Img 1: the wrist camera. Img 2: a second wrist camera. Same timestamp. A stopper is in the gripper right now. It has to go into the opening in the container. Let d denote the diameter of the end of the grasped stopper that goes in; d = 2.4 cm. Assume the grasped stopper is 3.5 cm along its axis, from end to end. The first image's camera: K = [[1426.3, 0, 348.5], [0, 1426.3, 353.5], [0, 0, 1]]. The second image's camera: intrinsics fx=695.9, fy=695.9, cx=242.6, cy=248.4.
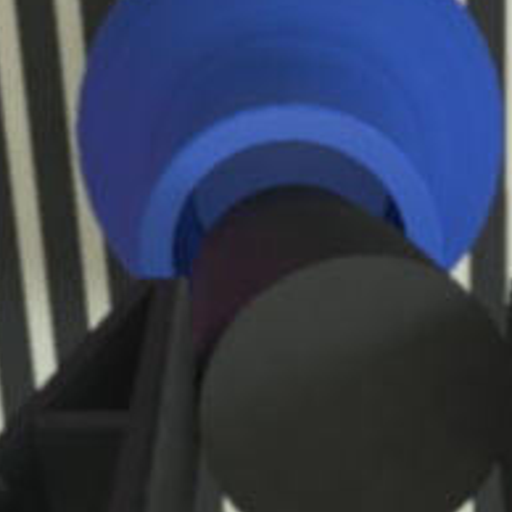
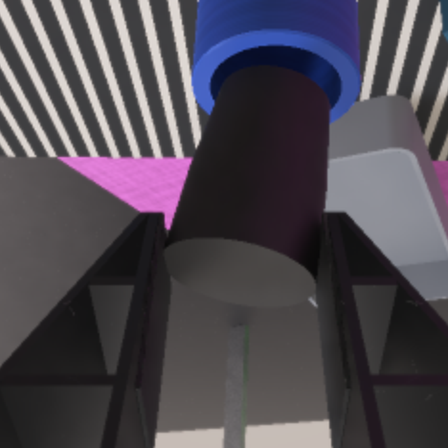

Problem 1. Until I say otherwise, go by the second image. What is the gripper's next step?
Swing the stopper's tail end 9 deg right, pivoting on its leading end. Shift the stopper 1.5 mm to the far side. Then push it straight in.
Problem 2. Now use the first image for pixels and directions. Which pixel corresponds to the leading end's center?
[292, 282]
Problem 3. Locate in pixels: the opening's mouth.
[290, 257]
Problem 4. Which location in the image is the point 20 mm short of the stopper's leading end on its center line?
[326, 347]
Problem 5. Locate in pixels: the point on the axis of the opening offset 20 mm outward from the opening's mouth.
[290, 314]
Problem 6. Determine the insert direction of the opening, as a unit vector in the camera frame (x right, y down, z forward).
[-0.04, -0.32, 0.95]
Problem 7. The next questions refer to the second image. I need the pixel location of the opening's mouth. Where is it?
[275, 90]
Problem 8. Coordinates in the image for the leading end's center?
[274, 103]
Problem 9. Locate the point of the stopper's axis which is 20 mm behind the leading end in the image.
[254, 197]
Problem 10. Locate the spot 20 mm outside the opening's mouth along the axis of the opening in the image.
[273, 183]
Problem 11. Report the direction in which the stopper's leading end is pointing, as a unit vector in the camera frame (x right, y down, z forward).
[0.19, -0.88, 0.43]
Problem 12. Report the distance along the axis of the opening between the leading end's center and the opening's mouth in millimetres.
4.2 mm
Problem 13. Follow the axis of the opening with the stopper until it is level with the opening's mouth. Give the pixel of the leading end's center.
[275, 85]
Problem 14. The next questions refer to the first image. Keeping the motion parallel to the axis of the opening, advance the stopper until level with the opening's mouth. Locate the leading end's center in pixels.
[292, 271]
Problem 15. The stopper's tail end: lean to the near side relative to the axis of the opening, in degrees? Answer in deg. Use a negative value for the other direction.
-1
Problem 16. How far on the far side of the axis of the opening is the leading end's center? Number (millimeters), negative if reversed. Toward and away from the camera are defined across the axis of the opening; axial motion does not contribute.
+1.5
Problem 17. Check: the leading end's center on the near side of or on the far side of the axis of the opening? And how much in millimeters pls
1.5 mm to the far side
